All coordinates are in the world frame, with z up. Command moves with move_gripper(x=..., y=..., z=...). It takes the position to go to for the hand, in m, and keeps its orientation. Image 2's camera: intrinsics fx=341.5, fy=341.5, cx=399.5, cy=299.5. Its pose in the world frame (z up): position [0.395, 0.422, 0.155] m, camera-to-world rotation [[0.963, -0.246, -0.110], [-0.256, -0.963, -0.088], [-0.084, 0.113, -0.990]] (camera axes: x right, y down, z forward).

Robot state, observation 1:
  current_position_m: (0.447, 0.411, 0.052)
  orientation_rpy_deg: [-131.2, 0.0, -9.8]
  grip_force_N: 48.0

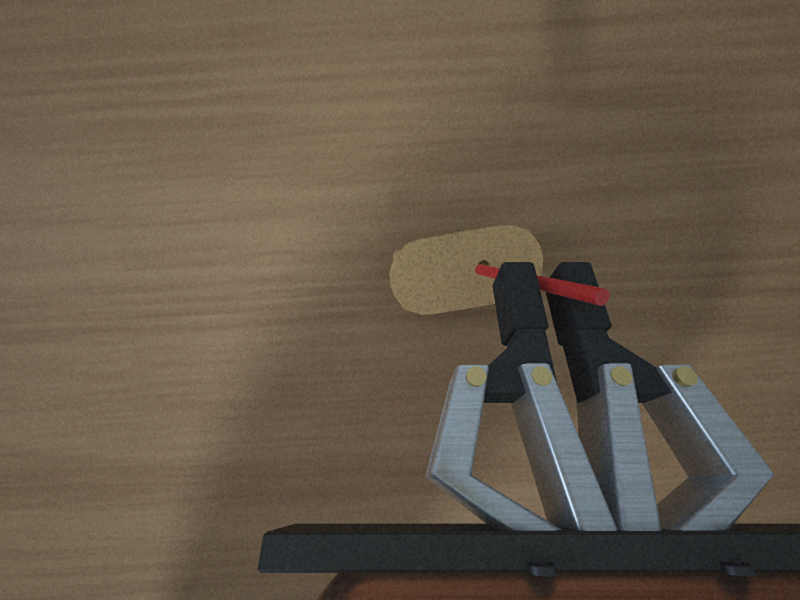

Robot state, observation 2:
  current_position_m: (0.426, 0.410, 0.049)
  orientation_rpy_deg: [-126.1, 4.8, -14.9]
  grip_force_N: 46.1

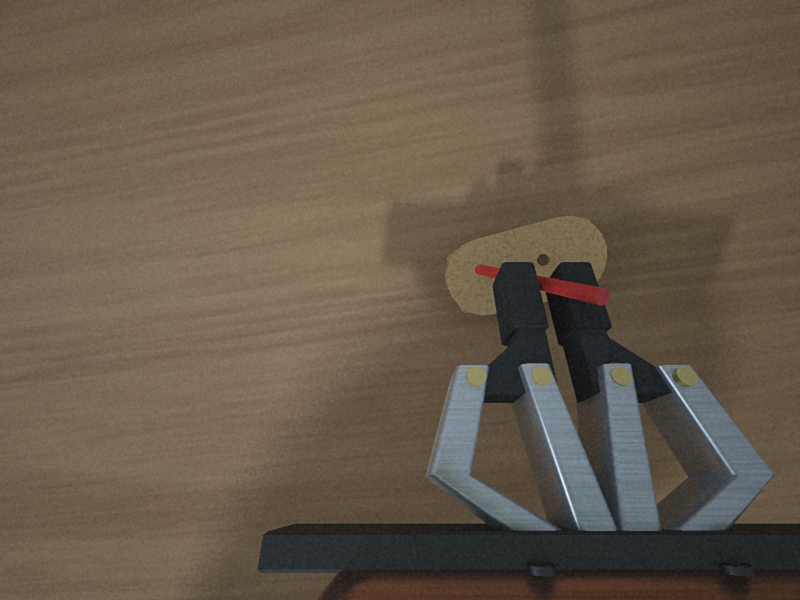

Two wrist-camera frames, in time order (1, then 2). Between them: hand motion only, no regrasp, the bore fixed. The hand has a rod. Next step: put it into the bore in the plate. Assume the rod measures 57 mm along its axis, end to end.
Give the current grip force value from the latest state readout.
46.1 N

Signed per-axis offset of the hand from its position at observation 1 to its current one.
(-0.021, -0.001, -0.003)

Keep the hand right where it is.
move_gripper(x=0.426, y=0.410, z=0.049)
